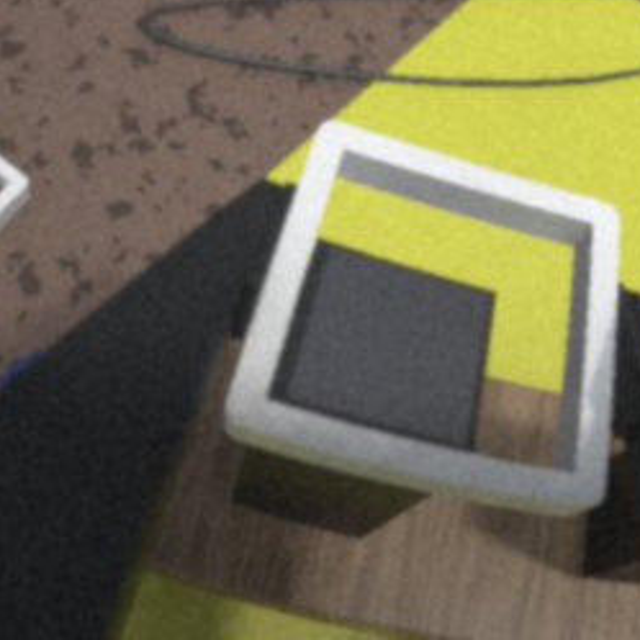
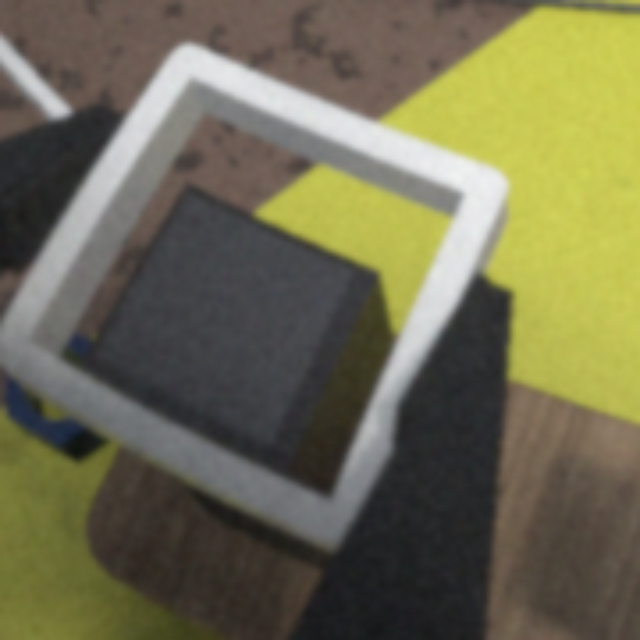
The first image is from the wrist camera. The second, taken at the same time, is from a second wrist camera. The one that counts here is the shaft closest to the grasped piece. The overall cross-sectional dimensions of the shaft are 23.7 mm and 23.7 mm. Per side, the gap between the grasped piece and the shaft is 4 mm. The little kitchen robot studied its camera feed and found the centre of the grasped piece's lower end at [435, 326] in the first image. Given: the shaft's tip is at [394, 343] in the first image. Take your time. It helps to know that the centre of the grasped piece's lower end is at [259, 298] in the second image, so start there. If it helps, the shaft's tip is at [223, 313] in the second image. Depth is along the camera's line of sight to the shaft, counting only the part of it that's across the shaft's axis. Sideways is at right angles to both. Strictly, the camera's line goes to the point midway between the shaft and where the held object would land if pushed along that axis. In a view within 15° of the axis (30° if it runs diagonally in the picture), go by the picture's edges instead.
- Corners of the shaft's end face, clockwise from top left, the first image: [330, 246], [487, 293], [464, 444], [287, 395]
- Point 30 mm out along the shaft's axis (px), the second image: [145, 139]
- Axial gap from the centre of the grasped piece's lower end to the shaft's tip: 3 mm
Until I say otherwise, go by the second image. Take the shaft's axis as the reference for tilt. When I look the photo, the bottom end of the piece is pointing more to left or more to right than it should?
right
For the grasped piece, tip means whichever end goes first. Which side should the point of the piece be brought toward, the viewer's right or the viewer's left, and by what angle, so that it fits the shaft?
The viewer's left, 2°
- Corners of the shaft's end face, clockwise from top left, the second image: [188, 192], [354, 270], [270, 445], [94, 352]
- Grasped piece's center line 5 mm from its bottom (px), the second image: [247, 275]
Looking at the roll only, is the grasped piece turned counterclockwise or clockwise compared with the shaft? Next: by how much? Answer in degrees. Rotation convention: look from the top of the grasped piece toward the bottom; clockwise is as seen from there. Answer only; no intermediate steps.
0 degrees
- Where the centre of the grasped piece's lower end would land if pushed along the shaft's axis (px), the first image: [428, 336]
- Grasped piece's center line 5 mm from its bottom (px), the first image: [447, 309]
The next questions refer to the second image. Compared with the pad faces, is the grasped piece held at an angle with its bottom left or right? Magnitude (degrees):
1 degree right
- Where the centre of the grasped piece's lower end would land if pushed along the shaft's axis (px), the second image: [264, 311]
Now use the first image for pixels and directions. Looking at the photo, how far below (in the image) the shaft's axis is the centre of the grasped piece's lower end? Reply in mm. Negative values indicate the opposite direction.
-1
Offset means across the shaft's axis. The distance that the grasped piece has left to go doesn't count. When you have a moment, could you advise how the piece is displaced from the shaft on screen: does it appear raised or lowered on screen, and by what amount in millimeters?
Raised, 1 mm
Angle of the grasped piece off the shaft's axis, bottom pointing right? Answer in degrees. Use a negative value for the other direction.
2
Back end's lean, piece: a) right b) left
b
